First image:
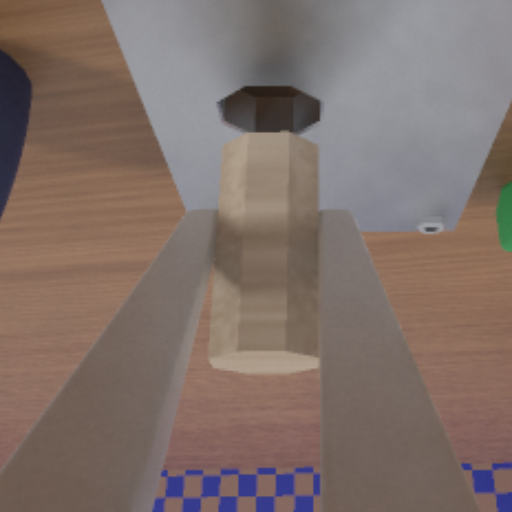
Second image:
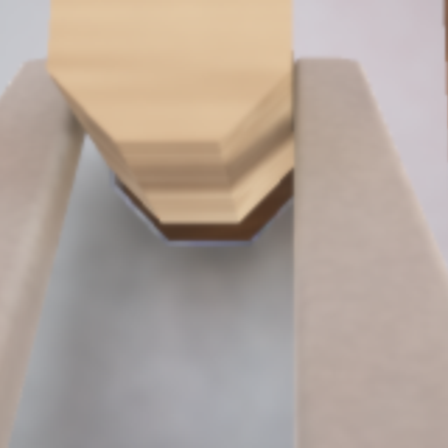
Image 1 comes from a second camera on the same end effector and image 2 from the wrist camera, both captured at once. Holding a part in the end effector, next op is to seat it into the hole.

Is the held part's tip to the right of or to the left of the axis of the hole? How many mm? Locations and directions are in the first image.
Right, 0.3 mm
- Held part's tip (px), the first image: (271, 154)
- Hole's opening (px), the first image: (271, 113)
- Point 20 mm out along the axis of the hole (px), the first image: (266, 244)
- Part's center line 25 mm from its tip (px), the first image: (266, 335)
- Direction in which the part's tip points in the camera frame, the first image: [-0.01, -0.86, 0.52]
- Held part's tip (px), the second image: (202, 128)
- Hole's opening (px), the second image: (210, 143)
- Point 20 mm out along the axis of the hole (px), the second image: (194, 80)
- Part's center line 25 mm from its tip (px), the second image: (175, 36)
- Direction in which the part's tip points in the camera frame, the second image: [0.01, 0.39, 0.92]
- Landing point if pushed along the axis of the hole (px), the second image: (207, 146)
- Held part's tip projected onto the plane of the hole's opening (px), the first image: (272, 112)
